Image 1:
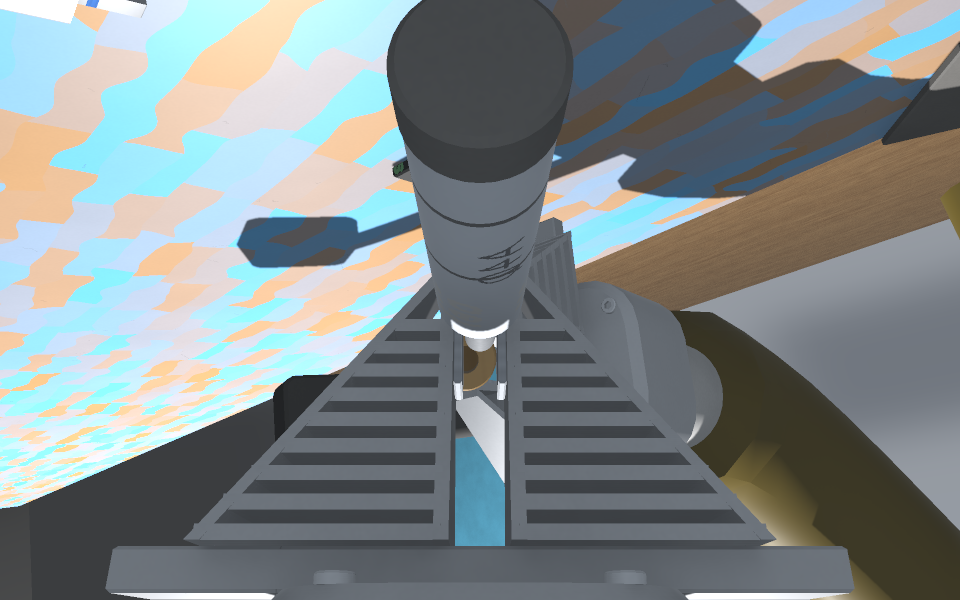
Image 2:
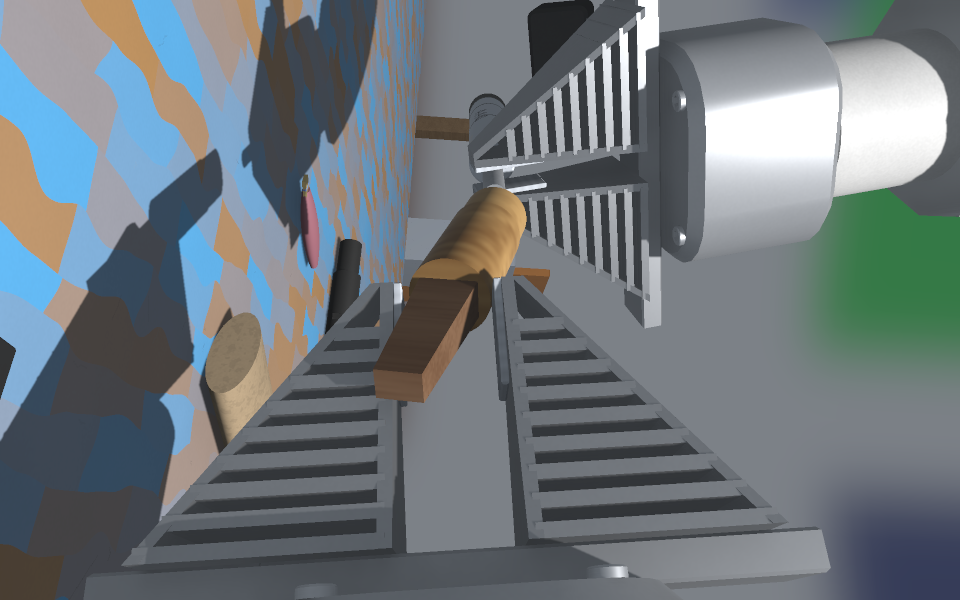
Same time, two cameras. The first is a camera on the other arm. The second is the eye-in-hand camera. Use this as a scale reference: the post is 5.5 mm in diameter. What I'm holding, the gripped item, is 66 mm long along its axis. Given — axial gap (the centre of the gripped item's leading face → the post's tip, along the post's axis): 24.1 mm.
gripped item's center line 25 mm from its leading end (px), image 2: (468,264)
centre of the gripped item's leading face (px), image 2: (495,216)
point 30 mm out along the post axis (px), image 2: (498,241)
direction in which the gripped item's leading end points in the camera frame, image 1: [0.01, -0.03, -1.00]
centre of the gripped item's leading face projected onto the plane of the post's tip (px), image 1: (462,335)

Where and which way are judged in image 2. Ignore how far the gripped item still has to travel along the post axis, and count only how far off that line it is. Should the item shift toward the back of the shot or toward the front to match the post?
Toward the back
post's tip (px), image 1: (479,336)
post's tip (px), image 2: (494,195)
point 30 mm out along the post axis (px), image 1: (479,365)
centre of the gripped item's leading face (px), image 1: (464,359)
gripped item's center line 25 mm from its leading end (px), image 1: (466,354)
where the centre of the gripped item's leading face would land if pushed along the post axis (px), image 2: (492,182)
